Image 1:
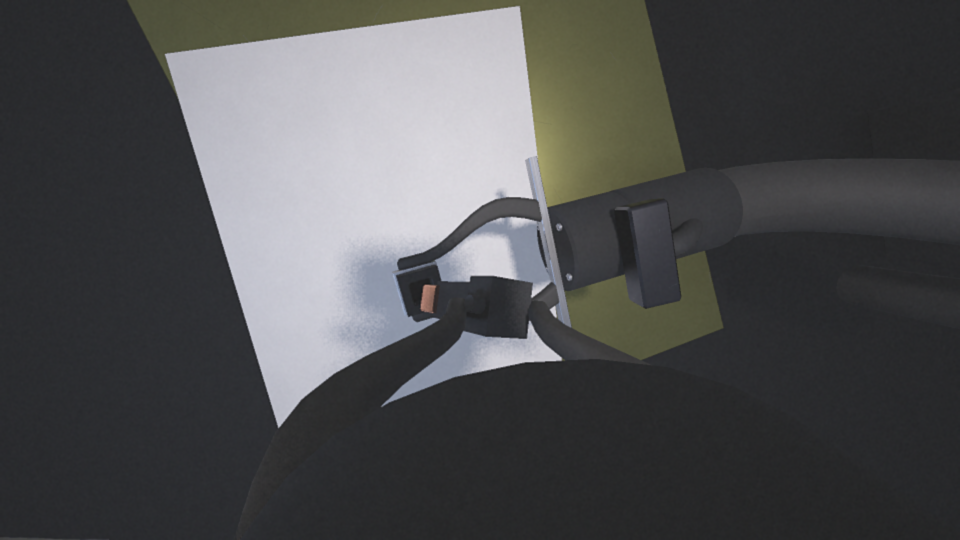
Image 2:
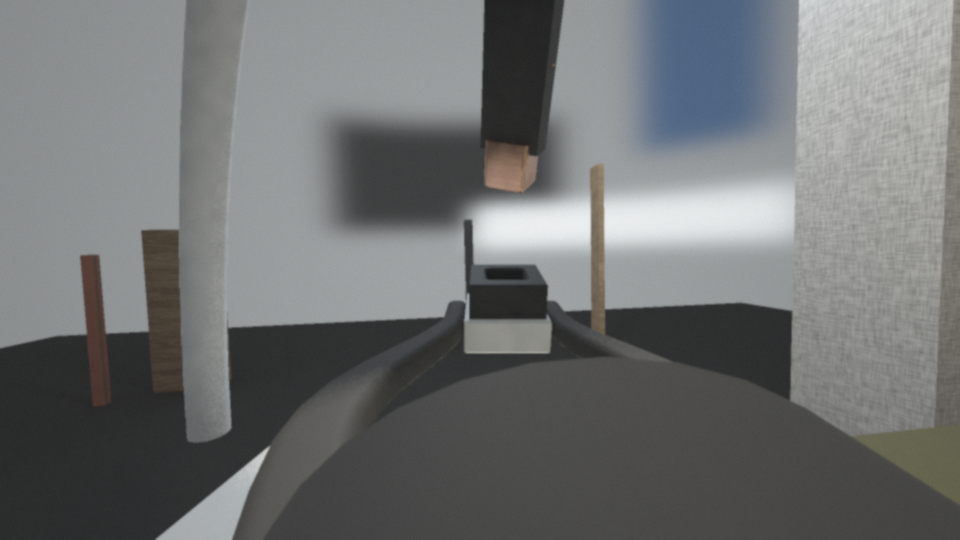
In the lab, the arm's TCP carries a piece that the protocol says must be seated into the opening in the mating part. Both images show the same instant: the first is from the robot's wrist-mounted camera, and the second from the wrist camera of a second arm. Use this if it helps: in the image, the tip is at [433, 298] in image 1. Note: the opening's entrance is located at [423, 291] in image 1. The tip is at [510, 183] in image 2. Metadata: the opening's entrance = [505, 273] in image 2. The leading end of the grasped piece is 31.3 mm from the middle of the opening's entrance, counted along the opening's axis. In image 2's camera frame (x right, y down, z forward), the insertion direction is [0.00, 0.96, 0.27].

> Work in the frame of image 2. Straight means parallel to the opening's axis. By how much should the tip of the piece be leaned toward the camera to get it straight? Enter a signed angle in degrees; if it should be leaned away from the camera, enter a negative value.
18°
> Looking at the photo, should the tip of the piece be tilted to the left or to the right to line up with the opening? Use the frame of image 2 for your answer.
To the right.
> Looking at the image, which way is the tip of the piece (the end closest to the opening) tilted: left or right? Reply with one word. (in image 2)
left
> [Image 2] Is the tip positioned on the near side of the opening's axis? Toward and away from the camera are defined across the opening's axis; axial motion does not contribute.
yes
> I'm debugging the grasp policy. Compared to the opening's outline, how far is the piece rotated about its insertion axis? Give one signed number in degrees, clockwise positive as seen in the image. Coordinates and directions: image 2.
25°
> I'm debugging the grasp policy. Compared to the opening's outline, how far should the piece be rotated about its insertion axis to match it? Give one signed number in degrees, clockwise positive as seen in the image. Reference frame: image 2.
-25°
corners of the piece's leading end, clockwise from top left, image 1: [423, 285], [445, 288], [442, 312], [420, 310]
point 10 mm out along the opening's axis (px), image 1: [425, 294]
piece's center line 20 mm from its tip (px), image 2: [515, 117]
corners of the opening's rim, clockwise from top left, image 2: [485, 268], [522, 268], [527, 279], [486, 279]
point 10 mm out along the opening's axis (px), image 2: [506, 246]
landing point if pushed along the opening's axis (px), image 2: [507, 274]
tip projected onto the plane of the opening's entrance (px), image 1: [425, 289]
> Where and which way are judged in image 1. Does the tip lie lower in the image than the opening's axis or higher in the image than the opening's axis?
higher
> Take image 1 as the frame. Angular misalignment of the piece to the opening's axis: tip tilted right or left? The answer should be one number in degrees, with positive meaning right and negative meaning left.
-17
